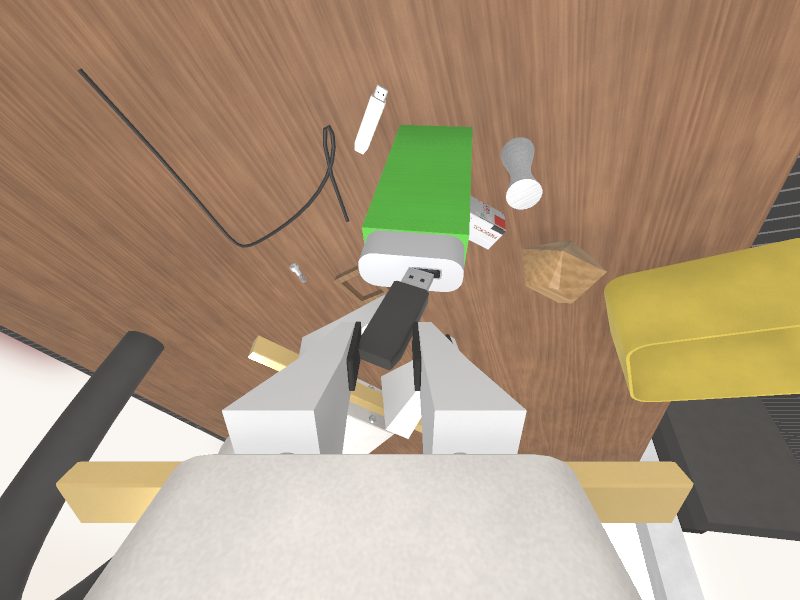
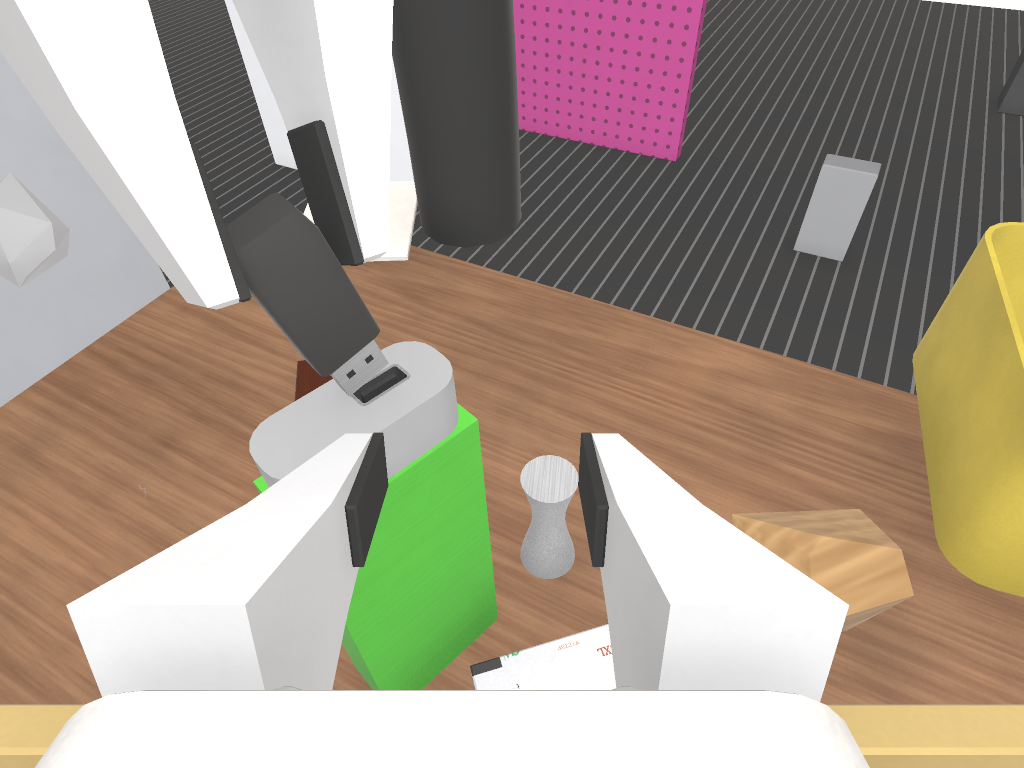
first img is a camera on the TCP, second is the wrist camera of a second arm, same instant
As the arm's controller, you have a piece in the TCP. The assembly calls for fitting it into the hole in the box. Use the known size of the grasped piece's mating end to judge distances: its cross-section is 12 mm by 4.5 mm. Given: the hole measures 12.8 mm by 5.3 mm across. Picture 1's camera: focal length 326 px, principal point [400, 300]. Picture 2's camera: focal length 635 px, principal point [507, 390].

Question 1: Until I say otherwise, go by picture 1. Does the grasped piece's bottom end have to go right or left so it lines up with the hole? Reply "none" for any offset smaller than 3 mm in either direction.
none

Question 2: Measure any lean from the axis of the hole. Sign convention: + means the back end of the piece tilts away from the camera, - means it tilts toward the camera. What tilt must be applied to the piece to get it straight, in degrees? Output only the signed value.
-2

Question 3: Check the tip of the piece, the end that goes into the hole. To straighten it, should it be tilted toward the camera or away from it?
Away from it

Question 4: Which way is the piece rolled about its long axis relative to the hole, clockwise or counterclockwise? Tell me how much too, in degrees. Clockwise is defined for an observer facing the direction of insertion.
Clockwise, 2°

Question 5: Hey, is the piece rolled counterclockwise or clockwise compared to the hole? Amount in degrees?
Clockwise, 2°

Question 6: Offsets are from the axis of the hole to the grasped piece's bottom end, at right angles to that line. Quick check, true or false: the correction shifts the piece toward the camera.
False

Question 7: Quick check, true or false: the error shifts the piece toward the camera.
True

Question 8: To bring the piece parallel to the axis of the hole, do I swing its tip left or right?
Left

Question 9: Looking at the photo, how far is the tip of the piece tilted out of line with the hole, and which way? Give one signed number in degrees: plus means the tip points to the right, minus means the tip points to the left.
14°

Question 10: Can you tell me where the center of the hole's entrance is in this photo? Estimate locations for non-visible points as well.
[426, 273]

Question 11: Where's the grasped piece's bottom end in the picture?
[421, 273]

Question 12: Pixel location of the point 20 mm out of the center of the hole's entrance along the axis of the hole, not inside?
[421, 306]

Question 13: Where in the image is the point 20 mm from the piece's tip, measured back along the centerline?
[404, 305]

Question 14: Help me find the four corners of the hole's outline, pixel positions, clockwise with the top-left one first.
[412, 267], [440, 270], [439, 278], [412, 275]

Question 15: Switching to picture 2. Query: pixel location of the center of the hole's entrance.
[380, 384]

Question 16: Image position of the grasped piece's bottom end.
[364, 375]

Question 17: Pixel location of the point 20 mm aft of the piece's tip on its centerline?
[327, 322]

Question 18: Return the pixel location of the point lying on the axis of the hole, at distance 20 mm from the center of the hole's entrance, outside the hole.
[363, 319]

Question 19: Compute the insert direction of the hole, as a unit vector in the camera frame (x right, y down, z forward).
[0.03, 0.69, 0.72]

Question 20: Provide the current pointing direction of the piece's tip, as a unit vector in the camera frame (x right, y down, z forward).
[0.21, 0.53, 0.82]

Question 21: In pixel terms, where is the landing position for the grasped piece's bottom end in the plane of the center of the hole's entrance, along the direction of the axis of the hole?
[367, 383]

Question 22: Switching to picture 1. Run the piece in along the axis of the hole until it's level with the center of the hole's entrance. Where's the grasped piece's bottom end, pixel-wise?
[421, 269]

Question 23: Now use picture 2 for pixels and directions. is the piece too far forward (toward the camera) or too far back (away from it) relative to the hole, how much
too far back, 1.2 mm

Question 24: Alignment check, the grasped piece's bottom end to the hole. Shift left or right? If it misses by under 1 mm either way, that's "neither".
Right
